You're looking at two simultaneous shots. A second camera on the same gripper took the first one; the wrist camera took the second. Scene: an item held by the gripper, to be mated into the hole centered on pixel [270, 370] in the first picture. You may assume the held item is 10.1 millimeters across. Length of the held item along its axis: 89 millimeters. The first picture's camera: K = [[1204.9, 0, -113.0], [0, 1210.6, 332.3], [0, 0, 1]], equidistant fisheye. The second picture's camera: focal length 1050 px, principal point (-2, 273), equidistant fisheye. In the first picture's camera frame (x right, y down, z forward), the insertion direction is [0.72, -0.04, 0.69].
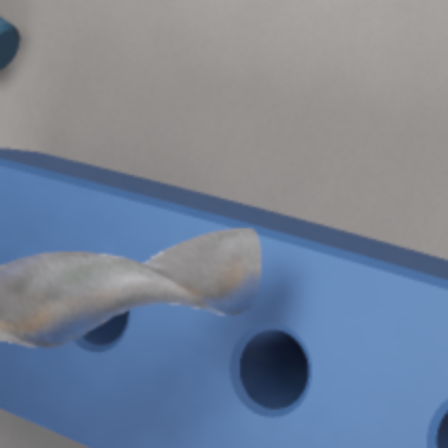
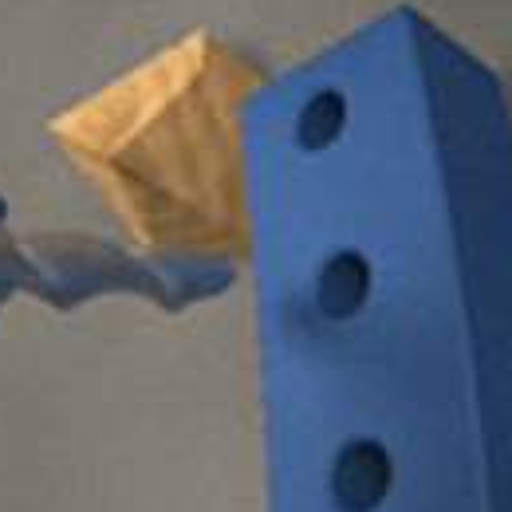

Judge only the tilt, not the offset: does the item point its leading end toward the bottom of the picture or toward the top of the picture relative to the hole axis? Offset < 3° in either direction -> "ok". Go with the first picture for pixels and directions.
up
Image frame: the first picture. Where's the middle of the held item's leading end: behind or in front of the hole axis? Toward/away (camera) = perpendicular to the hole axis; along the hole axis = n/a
in front
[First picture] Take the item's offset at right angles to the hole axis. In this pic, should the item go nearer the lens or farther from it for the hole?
Farther
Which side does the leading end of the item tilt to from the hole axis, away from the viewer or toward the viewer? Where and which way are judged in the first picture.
toward
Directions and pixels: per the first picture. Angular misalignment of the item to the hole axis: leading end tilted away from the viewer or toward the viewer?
toward
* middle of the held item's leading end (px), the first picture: (248, 269)
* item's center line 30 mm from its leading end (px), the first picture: (37, 302)
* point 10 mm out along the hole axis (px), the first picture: (233, 375)
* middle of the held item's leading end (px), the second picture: (209, 283)
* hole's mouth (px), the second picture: (339, 283)
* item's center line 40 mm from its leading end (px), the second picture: (41, 269)
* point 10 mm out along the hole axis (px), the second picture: (297, 265)
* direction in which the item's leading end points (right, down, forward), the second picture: [0.66, 0.05, 0.75]
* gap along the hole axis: 14 mm
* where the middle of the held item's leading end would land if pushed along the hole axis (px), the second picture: (270, 306)
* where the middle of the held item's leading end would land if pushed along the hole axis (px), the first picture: (300, 269)
